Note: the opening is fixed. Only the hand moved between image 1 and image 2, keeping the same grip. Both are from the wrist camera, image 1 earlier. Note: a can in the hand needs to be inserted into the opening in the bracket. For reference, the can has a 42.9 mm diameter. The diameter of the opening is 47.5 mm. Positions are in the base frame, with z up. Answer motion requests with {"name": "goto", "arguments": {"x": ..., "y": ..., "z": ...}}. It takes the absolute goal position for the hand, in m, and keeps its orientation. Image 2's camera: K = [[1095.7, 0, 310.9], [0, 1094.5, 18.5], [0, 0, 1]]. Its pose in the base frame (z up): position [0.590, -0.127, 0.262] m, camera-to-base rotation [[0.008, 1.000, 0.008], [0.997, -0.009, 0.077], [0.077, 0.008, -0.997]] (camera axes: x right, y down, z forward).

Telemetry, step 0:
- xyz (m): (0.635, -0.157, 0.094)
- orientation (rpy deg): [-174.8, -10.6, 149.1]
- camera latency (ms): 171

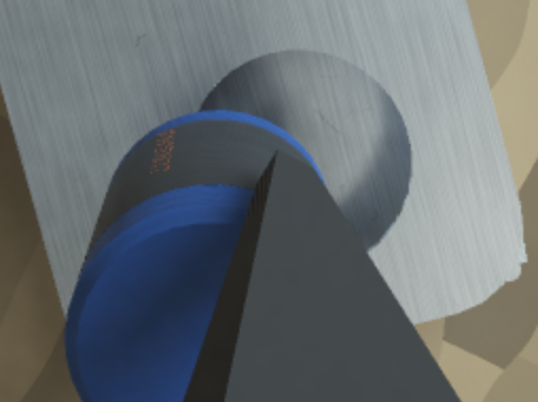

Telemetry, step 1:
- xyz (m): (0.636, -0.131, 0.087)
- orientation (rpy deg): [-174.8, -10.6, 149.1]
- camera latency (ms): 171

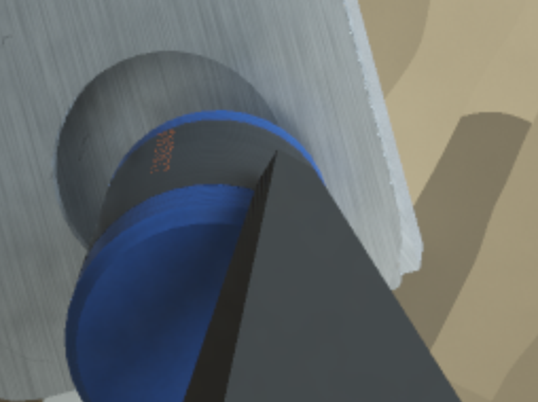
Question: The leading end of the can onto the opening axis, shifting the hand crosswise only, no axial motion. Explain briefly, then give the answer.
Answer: Now at (0.636, -0.131, 0.087)
Move by (-0.007, -0.011, -0.001)
x: 0.636 - 0.007 = 0.629
y: -0.131 - 0.011 = -0.142
z: 0.087 - 0.001 = 0.086
Answer: {"name": "goto", "arguments": {"x": 0.629, "y": -0.142, "z": 0.086}}
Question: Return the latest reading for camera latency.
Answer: 171 ms
